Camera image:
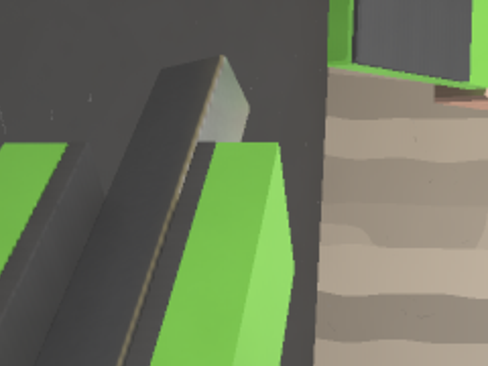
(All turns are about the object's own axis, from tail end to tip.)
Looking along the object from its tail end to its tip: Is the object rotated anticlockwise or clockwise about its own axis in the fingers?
anticlockwise
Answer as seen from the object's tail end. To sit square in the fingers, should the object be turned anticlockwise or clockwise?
clockwise
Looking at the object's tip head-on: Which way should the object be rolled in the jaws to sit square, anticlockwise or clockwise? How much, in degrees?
anticlockwise, 14.8°
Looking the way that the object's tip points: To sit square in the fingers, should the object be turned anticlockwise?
no
